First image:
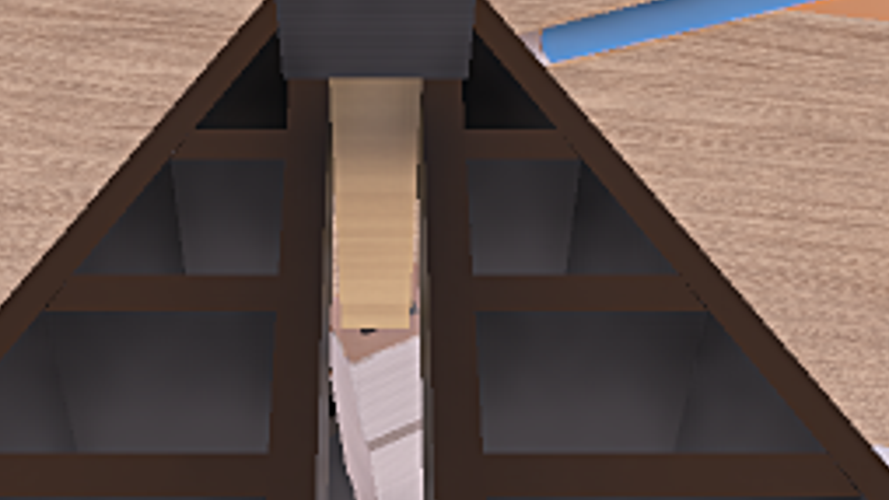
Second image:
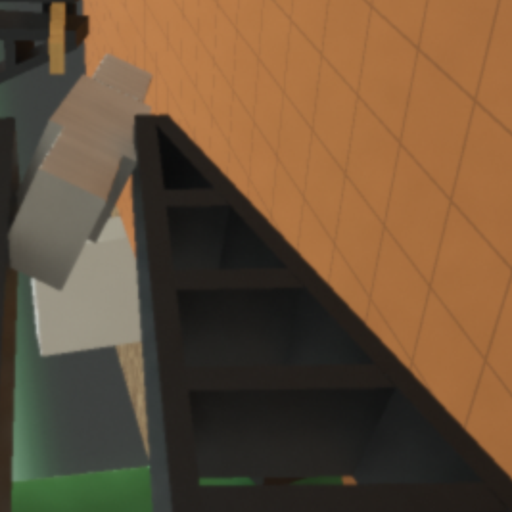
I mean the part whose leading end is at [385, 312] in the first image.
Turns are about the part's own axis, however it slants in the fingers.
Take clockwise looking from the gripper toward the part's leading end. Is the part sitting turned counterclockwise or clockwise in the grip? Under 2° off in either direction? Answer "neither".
clockwise
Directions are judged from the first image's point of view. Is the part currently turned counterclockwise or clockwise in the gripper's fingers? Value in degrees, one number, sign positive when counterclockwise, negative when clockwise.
25
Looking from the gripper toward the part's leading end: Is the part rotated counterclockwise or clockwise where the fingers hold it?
clockwise
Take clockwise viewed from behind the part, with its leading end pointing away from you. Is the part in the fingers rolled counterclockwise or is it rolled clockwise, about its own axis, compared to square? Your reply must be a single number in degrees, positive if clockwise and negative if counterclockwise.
25
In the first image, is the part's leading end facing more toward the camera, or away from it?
toward
